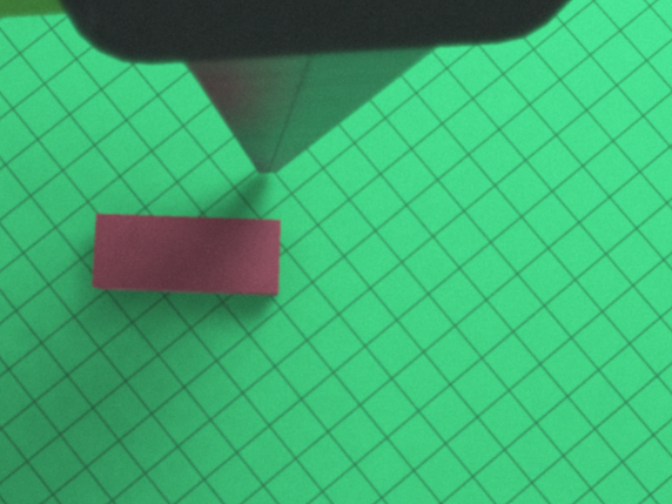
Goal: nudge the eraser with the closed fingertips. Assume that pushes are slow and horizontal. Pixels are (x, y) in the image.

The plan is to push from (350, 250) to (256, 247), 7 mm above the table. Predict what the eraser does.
It slides along with almost no turn.
